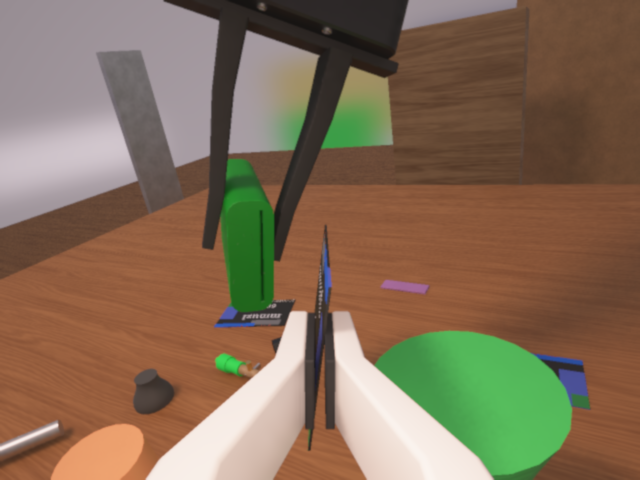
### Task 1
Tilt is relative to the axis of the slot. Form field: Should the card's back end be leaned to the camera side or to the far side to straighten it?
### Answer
The back end should be leaned 17° to the far side.
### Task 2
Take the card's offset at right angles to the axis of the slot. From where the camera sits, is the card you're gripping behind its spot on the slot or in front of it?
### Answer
Behind
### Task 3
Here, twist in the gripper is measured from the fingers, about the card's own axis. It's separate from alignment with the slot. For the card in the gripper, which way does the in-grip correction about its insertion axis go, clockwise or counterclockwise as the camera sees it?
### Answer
counterclockwise
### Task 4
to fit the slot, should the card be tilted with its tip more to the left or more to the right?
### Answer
left
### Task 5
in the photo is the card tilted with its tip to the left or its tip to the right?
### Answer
right
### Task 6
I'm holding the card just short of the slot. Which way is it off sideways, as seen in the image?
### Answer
Right.
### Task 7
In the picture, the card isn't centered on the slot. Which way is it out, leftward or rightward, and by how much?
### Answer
Rightward, 23.2 mm
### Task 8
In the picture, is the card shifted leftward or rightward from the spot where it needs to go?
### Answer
It's shifted rightward.
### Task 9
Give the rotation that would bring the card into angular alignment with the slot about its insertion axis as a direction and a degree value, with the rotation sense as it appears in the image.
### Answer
anticlockwise 5 deg
